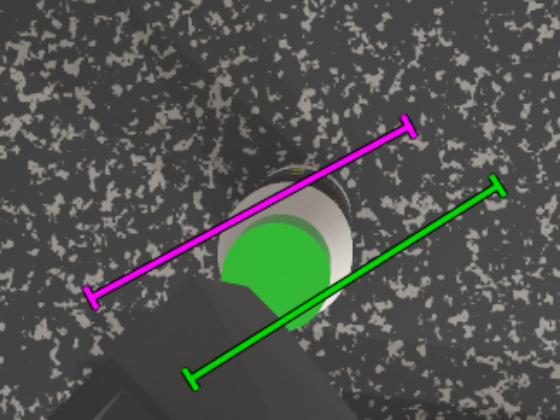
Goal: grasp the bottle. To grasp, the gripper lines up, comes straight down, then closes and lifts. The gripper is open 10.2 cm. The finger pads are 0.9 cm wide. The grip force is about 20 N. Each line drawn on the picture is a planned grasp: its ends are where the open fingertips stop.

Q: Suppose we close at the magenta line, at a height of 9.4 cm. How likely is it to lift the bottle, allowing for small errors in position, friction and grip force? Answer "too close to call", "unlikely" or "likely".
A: unlikely
